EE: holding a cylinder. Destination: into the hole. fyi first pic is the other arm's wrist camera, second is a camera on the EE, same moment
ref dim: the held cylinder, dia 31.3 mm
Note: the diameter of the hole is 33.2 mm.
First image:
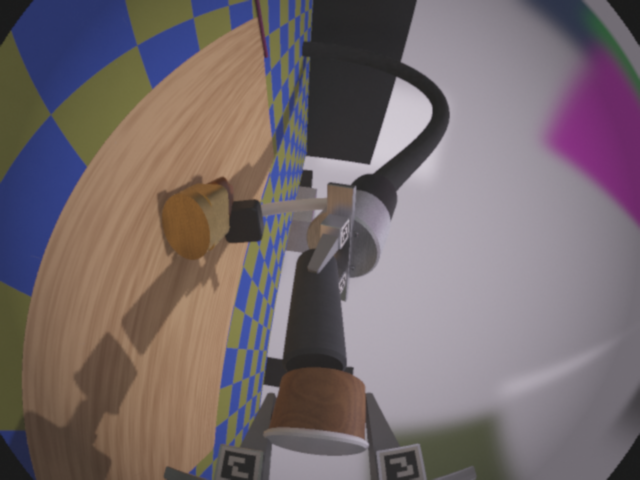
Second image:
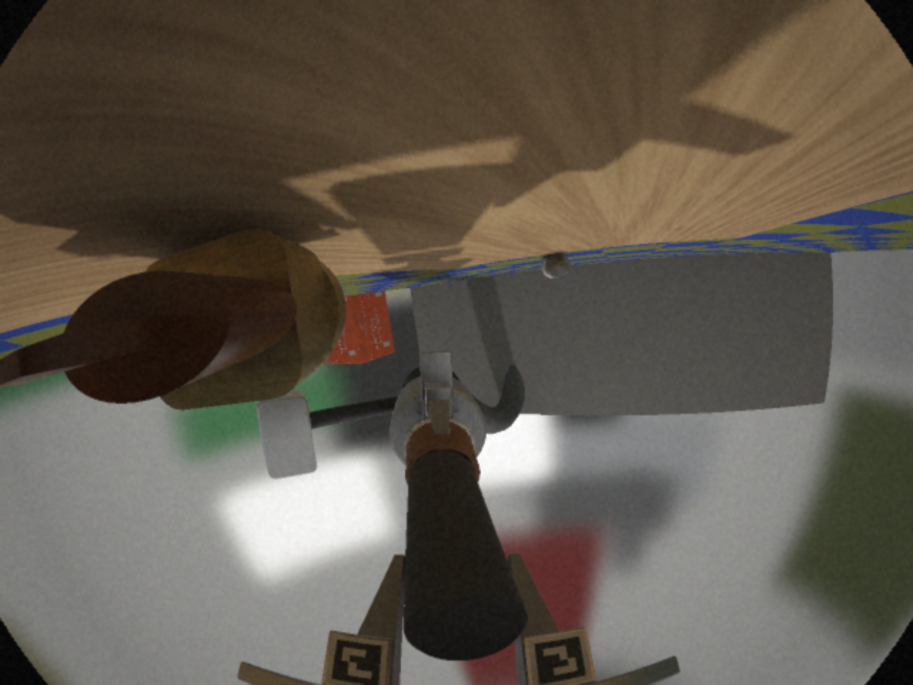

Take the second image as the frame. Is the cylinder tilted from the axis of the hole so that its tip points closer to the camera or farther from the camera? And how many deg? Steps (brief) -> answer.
If it were straight, the cylinder would be seen about 35° from end-on
It's seen about 28° from end-on
Its tail end leans 35 - 28 = 7° closer to the camera, so its tip points farther from the camera
Final answer: farther, 7°
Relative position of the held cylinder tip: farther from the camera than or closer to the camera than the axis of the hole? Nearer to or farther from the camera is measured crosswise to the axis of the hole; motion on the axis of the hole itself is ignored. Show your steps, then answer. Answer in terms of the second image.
The second image: tip at [441, 478], hole at [443, 476]
The first image: tip at [314, 368], hole at [323, 387]
Let g be the gap along the axis, d the offset away from the second image's camera, and s the offset to the right in the second image
s ≈ -0.9 mm
In the second image it looks 1.0 mm out along the axis: 0.57 g + 0.82 d = 1.0
In the first image it looks 8.8 mm out along the axis: 0.9 g - 0.01 d - 0.43 s = 8.8
Solving: g = 9.3 mm, d = -5.2 mm
Final answer: closer
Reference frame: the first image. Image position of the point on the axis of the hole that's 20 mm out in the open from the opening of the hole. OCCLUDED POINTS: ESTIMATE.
[327, 353]
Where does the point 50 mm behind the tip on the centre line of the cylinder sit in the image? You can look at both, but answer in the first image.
[315, 299]
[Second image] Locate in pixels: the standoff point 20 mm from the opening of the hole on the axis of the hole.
[446, 500]
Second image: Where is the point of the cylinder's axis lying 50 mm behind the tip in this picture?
[452, 544]
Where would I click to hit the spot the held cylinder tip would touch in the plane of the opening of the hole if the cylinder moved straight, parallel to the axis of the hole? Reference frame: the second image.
[440, 468]
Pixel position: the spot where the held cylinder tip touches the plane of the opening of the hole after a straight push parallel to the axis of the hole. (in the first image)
[311, 385]
